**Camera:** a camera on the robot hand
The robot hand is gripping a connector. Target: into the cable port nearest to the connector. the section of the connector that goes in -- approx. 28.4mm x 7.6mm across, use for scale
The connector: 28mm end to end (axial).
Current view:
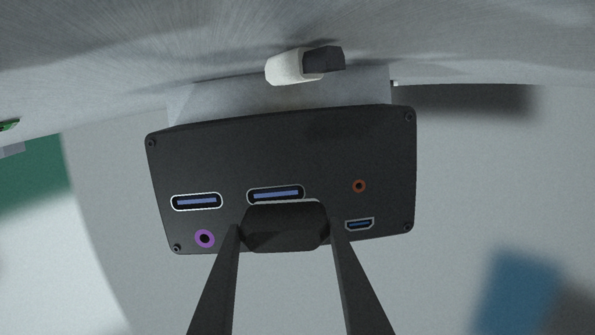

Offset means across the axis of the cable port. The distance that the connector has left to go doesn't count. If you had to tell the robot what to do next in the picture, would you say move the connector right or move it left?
I'd say move it left.

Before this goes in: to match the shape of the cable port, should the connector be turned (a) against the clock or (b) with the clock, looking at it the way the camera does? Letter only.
a

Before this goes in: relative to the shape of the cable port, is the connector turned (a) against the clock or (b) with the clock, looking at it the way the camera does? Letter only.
b

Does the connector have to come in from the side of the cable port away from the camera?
No

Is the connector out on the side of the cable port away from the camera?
No

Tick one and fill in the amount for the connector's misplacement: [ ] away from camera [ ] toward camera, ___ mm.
Toward camera, 4.0 mm

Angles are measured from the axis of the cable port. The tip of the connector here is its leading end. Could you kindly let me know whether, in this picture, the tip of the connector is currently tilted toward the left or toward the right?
The tip is tilted toward the right.
